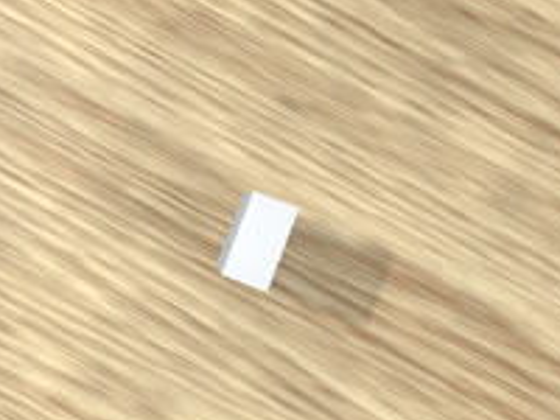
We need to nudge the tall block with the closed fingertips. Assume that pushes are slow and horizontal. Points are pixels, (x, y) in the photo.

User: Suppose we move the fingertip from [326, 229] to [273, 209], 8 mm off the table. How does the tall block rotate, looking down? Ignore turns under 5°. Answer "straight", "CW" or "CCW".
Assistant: CCW
